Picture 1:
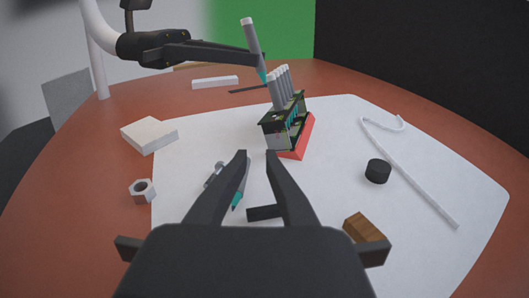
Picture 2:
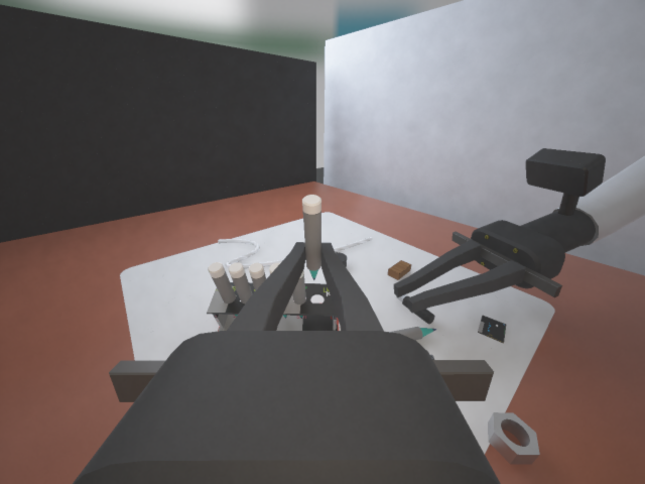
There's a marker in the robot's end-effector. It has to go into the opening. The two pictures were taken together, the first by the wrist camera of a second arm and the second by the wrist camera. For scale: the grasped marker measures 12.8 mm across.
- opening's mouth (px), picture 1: (275, 114)
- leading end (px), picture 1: (266, 87)
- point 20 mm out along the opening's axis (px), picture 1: (271, 99)
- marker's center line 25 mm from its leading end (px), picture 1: (260, 68)
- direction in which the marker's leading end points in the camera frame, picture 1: [0.27, 0.86, 0.43]
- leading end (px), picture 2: (314, 280)
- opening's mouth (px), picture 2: (317, 299)
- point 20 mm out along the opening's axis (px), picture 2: (317, 287)
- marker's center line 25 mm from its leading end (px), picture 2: (313, 261)
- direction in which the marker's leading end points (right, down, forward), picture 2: [-0.01, 0.72, 0.69]
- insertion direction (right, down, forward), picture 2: [-0.01, 0.72, 0.69]
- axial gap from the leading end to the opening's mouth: 0.0351 m
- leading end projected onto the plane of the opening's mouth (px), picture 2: (314, 301)
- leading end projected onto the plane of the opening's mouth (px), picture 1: (273, 114)

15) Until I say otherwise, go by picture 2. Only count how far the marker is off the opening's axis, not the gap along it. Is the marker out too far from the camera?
No

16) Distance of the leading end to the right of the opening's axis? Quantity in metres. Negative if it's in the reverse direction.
-0.0026

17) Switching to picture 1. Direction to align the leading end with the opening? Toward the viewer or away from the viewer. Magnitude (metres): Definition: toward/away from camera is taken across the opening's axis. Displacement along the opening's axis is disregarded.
0.0034 m toward
